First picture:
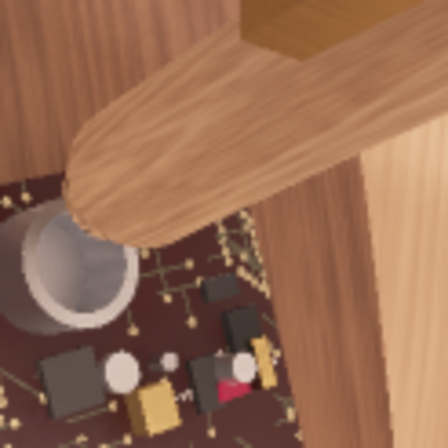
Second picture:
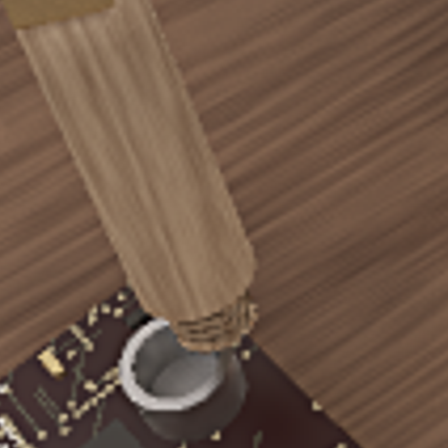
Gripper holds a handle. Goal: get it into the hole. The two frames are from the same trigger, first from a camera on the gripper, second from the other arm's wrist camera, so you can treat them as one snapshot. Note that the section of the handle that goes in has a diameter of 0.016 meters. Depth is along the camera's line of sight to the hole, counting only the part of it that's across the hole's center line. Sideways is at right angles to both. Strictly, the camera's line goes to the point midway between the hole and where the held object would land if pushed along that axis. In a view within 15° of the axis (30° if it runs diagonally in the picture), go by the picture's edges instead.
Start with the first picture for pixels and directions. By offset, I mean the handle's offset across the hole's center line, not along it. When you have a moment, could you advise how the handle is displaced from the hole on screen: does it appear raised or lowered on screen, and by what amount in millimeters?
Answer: Raised, 9.2 mm
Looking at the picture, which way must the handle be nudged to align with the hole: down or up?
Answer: Down
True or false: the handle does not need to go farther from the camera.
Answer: True
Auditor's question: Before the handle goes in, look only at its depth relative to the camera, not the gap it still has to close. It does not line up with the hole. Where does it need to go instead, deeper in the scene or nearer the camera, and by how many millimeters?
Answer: Nearer the camera, 4.0 mm
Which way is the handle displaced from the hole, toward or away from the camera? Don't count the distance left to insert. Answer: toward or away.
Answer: away
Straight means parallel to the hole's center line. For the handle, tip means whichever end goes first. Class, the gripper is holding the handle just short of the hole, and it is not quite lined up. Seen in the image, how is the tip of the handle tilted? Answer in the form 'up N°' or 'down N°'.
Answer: down 5°
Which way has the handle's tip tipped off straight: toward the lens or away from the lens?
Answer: Away from the lens, by 11°.
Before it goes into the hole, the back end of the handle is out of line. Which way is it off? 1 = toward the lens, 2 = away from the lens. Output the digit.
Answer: 1
